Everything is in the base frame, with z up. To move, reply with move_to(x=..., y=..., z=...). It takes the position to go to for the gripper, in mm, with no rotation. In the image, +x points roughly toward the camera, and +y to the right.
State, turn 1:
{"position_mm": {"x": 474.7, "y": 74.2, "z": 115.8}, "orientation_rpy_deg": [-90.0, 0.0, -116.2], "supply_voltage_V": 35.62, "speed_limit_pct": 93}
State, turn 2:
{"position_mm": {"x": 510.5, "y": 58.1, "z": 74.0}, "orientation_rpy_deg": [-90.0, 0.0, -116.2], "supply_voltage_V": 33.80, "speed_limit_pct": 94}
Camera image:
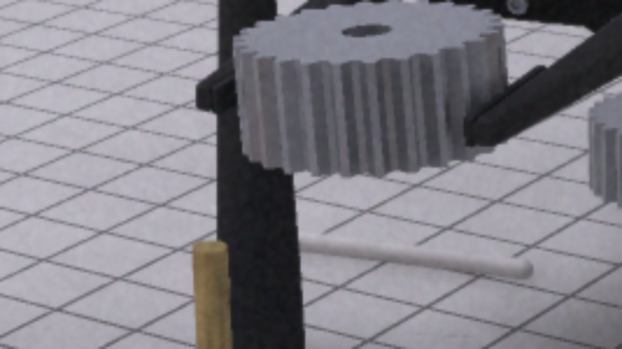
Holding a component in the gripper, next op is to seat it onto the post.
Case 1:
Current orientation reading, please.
[-90.0, 0.0, -116.2]

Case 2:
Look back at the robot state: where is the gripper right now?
{"x": 510.5, "y": 58.1, "z": 74.0}

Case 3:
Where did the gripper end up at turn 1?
{"x": 474.7, "y": 74.2, "z": 115.8}

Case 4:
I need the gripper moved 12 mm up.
move_to(x=510.5, y=58.1, z=86.0)
